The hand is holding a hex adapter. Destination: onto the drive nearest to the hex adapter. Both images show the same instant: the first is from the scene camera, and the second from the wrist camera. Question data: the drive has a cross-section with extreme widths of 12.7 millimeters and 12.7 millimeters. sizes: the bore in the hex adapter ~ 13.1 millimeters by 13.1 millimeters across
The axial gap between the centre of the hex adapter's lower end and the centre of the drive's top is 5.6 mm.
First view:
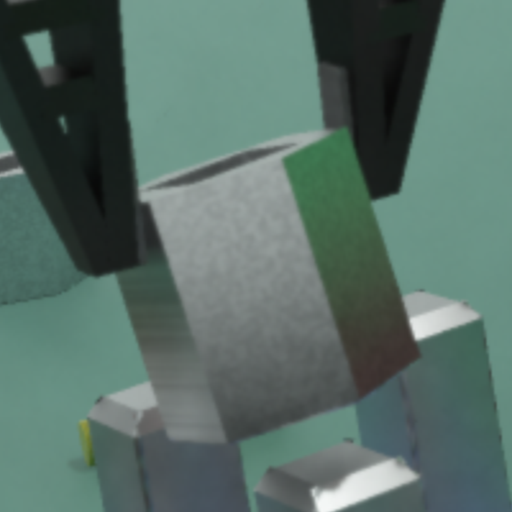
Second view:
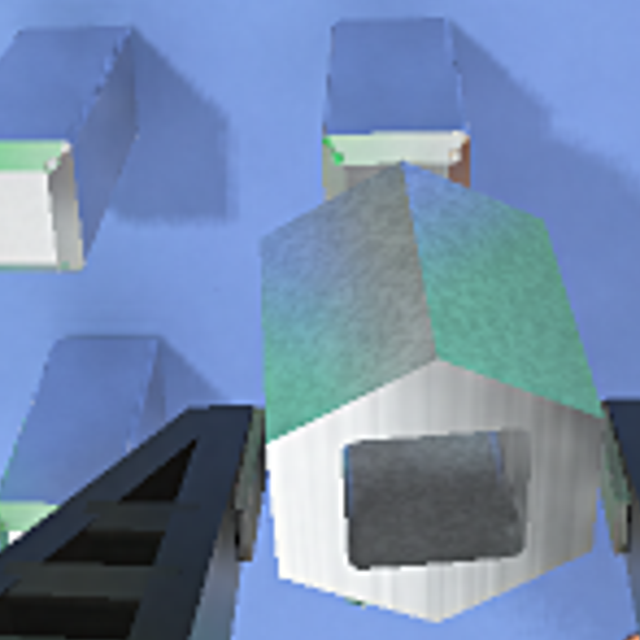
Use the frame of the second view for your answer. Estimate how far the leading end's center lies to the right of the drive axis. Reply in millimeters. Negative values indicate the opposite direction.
0.2
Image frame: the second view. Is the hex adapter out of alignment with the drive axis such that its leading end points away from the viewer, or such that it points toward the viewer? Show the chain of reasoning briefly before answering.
If it were straight, the hex adapter would be seen about 27° from end-on
It's seen about 38° from end-on
Its tail end leans 38 - 27 = 11° away from the viewer, so its leading end points toward the viewer
Final answer: Toward
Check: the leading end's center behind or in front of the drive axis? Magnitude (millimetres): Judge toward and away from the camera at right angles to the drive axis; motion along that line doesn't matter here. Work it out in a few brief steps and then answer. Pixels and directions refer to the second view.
The second view: leading end at [403, 292], drive at [397, 210]
The first view: leading end at [296, 401], drive at [333, 463]
Let g be the gap along the axis, d the offset away from the second view's camera, and s the offset to the right in the second view
s ≈ 0.2 mm
In the second view it looks 6.9 mm out along the axis: 0.41 g + 0.91 d = 6.9
In the first view it looks 6.7 mm out along the axis: 0.94 g + 0.29 d - 0.16 s = 6.7
Solving: g = 5.6 mm, d = 5.1 mm
Final answer: 5.1 mm behind
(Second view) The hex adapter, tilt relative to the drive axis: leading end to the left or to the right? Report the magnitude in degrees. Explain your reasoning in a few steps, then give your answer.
Leading end at [403, 292]
20 mm back along its center line: [430, 456]
If it were straight, that would be at [409, 418]
The difference has a component of 19.1 px to the right
At about 13.87 px/mm, that's 19.1 / 13.87 = 1.4 mm
Its tail end leans asin(1.4 / 20) = 4° that way, so its leading end points to the left
Final answer: 4° left
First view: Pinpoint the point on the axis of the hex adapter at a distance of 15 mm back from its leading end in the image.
[250, 259]
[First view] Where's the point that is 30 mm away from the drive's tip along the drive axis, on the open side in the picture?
[284, 170]
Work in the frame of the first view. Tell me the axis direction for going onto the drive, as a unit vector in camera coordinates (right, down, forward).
[0.16, 0.98, 0.12]
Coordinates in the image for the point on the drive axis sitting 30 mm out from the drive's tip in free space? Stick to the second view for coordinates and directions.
[405, 390]
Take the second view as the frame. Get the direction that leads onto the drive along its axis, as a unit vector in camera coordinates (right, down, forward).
[-0.04, -0.29, 0.96]
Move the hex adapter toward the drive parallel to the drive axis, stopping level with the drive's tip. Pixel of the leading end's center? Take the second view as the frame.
[402, 263]
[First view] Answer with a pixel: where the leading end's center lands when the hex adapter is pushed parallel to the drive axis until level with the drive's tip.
[304, 453]
